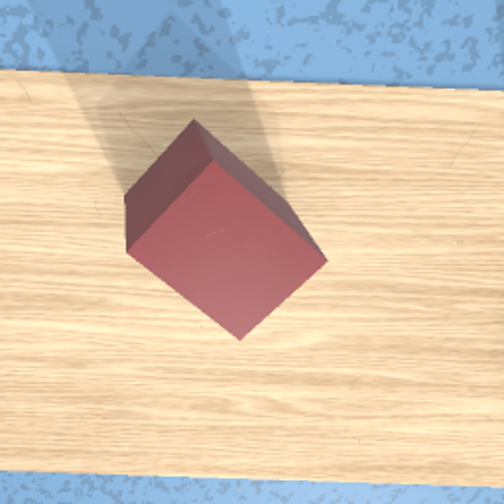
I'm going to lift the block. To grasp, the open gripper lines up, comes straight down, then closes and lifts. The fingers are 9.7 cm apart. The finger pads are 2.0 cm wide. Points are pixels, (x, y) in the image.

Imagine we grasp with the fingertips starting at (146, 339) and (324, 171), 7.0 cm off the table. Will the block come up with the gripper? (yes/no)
no
